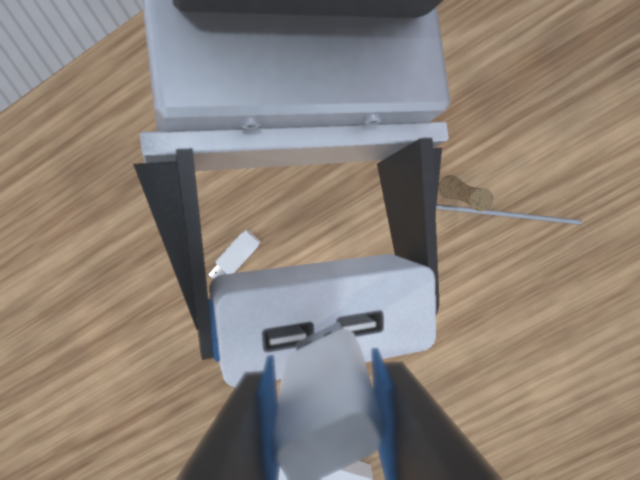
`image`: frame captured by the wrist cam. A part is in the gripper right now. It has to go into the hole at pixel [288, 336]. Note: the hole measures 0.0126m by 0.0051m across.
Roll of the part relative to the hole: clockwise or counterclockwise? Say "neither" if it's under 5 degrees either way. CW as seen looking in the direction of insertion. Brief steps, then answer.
Across its tip, its midline runs from (300, 349) to (342, 328)
Matched to the hole, that would run from (297, 340) to (345, 337)
So it's rolled about 23° counterclockwise
Answer: counterclockwise
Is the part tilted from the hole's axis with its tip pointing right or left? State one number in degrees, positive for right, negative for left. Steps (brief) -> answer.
Tip at (321, 339)
30 mm back along its center line: (324, 392)
If it were straight, that would be at (369, 390)
The difference has a component of 43.0 px left
At about 4.94 px/mm, that's 43.0 / 4.94 = 8.7 mm
Its back end leans asin(8.7 / 30) = 17° that way, so its tip points right
Answer: +17
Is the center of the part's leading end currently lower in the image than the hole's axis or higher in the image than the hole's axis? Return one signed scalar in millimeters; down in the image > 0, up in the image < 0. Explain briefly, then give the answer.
Tip at (321, 339), hole at (288, 336)
Gap along the axis ≈ 5.7 mm
Pushed straight in, it lands at (314, 332)
Its miss has a component of 2.1 px up in the image
Scale that way ≈ 3.67 px/mm
Offset = 2.1 / 3.67 = 0.6 mm
Answer: -0.6
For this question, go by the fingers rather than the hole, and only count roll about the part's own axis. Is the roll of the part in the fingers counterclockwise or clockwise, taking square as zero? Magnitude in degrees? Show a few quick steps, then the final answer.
Across its tip, its midline runs from (300, 349) to (342, 328)
Square in the fingers, that would run from (297, 340) to (345, 337)
So it's rolled about 23° counterclockwise
Answer: 23 degrees counterclockwise
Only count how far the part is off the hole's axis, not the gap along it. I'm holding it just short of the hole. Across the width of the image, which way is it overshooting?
To the right.
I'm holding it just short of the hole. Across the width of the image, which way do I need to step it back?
To the left.
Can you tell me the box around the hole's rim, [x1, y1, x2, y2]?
[264, 323, 312, 350]
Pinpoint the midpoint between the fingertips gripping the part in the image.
(325, 399)
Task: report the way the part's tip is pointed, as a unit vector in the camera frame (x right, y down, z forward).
[-0.02, -0.12, 0.99]
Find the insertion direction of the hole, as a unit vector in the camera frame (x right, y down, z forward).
[-0.31, -0.13, 0.94]
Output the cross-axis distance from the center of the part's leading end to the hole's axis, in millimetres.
7.1
